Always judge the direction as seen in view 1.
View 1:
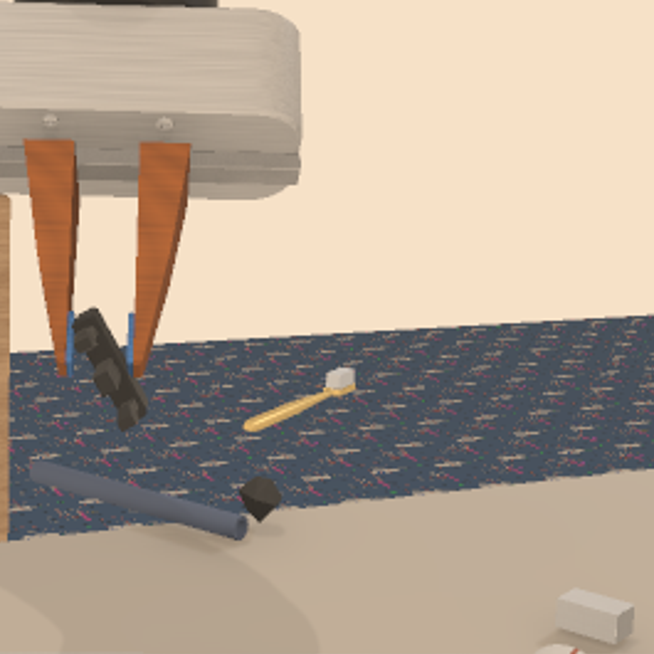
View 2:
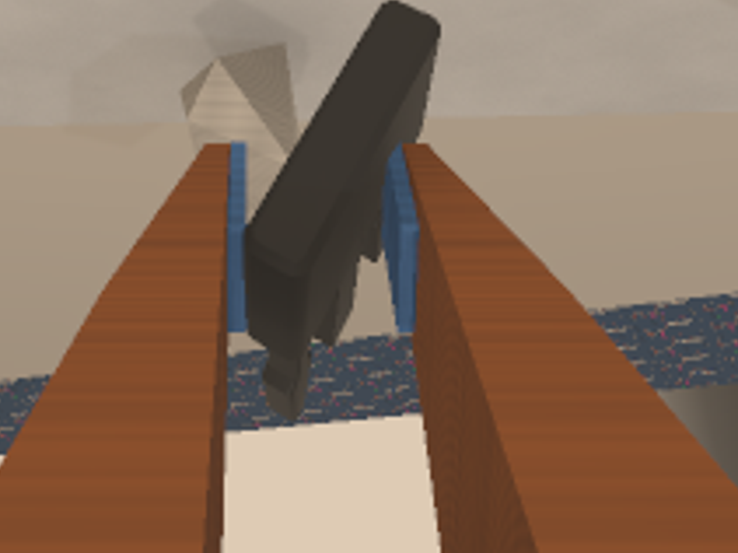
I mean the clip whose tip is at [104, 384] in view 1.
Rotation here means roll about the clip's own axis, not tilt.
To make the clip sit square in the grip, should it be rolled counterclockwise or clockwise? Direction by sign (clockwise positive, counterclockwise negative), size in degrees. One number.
30
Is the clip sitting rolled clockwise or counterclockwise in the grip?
counterclockwise
